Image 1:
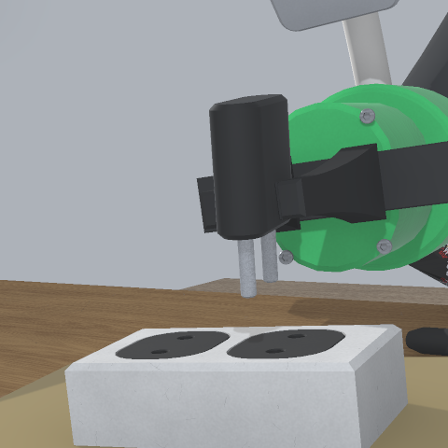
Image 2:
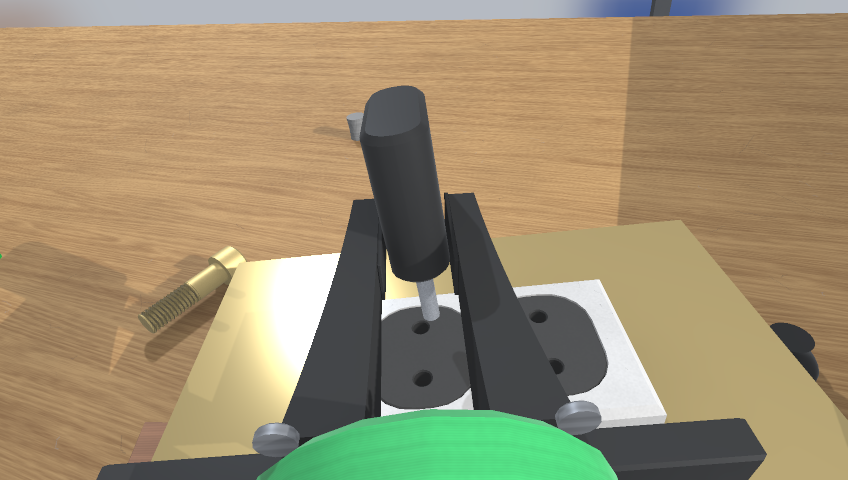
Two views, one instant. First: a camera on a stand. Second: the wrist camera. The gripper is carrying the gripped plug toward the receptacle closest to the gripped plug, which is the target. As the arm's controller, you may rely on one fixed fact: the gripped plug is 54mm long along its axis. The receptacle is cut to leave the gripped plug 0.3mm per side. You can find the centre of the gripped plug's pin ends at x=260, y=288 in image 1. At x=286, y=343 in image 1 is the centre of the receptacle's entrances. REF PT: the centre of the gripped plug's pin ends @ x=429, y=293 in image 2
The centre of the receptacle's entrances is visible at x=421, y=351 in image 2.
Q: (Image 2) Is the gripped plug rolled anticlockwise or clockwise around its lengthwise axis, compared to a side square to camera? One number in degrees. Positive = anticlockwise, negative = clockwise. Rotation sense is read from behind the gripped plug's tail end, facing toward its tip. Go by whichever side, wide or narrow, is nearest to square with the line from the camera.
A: -4

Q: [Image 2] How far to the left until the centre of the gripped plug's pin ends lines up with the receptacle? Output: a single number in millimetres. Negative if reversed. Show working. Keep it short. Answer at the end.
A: Tip at x=429, y=293, receptacle at x=421, y=351
Gap along the axis ≈ 17.2 mm
Pushed straight in, it lands at x=435, y=335
Its miss has a component of 15.4 px to the right
Scale that way ≈ 3.37 px/mm
Offset = 15.4 / 3.37 = 4.6 mm
Answer: 4.6

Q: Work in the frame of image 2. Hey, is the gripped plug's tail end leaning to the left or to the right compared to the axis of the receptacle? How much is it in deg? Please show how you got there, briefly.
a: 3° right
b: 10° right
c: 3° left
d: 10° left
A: Tip at x=429, y=293
50 mm back along its center line: x=396, y=124
If it were straight, that would be at x=409, y=126
The difference has a component of 12.6 px to the left
At about 4.51 px/mm, that's 12.6 / 4.51 = 2.8 mm
Its tail end leans asin(2.8 / 50) = 3° that way, so its tip points to the right
Answer: c

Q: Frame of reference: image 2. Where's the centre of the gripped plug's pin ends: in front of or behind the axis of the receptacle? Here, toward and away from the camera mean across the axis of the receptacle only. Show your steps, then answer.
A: Image 2: tip at x=429, y=293, receptacle at x=421, y=351
Image 1: tip at x=260, y=288, receptacle at x=286, y=343
Let g be the gap along the axis, d the offset away from image 2's camera, and s the offset to the right in image 2
s ≈ 4.6 mm
In image 2 it looks 15.3 mm out along the axis: 0.65 g + 0.76 d - 0.02 s = 15.3
In image 1 it looks 16.0 mm out along the axis: 0.98 g - 0.2 d + 0.06 s = 16.0
Solving: g = 17.2 mm, d = 5.6 mm
Answer: Behind

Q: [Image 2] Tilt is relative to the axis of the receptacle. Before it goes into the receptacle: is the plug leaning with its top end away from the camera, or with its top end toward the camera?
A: away

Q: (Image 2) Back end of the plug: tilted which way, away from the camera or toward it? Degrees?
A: Away from the camera, 3°

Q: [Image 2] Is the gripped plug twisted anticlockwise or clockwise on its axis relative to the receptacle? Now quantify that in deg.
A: Anticlockwise, 1°
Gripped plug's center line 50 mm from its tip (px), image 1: x=249, y=112
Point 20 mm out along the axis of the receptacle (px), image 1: x=280, y=275
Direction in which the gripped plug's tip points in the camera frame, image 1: [0.08, 0.98, 0.20]
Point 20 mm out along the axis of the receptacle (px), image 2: x=414, y=301
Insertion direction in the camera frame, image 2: [0.09, 0.81, 0.59]
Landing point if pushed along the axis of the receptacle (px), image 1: x=266, y=347

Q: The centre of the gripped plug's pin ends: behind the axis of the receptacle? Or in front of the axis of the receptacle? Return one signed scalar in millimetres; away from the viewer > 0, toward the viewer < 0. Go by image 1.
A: -3.9
